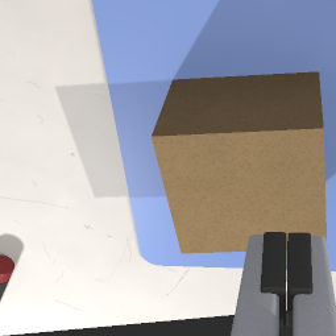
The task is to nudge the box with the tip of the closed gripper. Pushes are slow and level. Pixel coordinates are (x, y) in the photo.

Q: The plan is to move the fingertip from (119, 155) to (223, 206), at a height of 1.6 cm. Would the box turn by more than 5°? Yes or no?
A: Yes
